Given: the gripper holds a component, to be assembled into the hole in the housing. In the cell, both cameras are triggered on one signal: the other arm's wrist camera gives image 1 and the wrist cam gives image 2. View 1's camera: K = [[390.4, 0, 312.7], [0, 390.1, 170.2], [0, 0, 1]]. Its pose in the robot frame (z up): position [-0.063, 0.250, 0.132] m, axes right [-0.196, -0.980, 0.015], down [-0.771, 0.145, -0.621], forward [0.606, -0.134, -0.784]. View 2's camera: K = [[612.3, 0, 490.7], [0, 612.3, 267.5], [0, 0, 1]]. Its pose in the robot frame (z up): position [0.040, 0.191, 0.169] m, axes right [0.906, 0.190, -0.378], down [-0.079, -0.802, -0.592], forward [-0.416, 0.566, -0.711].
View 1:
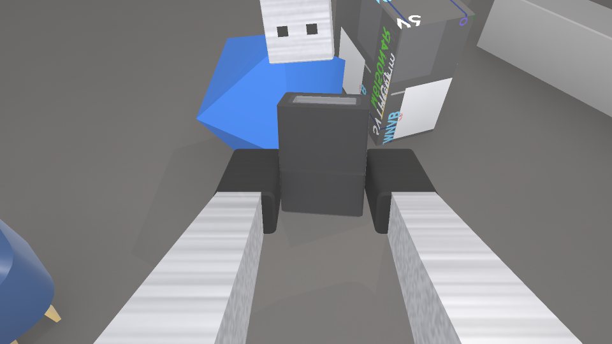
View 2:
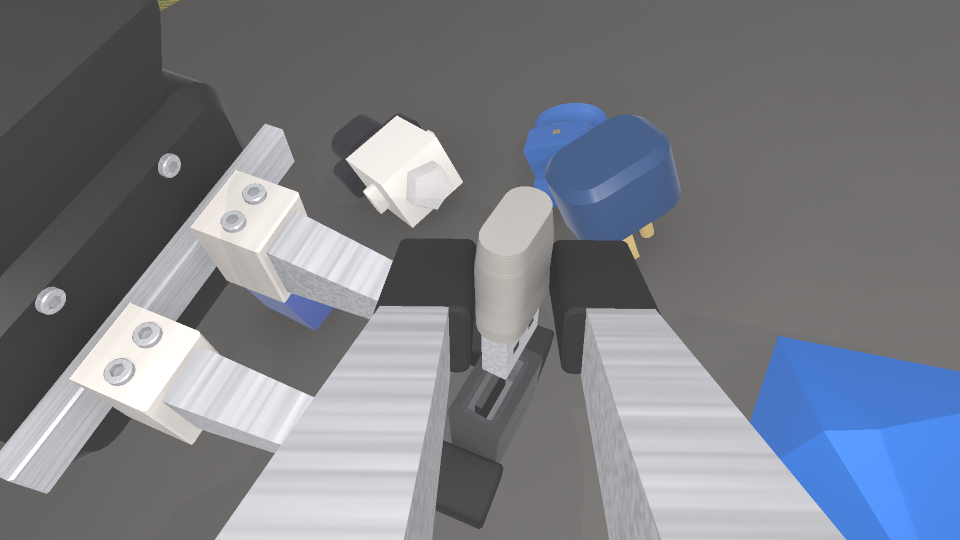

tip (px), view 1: (302, 59)
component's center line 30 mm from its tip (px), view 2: (516, 229)
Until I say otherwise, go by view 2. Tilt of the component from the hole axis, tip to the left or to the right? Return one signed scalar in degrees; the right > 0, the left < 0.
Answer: 2
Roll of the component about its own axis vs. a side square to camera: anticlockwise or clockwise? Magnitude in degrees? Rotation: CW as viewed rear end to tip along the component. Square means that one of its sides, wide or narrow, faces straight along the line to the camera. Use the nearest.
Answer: clockwise, 25°
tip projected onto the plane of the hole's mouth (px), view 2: (508, 364)
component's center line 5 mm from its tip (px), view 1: (299, 31)
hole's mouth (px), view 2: (496, 384)
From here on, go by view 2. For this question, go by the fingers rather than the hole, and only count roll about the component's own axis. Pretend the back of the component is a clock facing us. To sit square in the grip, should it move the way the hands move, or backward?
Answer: It should move backward, 27°.
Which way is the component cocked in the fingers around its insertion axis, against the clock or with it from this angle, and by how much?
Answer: With the clock, 27°
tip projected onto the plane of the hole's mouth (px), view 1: (303, 99)
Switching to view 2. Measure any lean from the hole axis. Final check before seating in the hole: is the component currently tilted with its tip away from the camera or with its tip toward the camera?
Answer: It is tilted with its tip 6° toward the camera.
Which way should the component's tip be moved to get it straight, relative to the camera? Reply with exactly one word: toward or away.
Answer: away
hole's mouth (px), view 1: (325, 100)
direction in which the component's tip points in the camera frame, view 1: [0.10, 0.86, 0.50]
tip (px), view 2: (510, 346)
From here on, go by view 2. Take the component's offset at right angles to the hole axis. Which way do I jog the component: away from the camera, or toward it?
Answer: toward
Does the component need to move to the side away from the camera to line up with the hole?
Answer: No
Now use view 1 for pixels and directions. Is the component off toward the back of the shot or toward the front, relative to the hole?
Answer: Toward the back
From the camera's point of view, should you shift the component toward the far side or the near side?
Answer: The near side
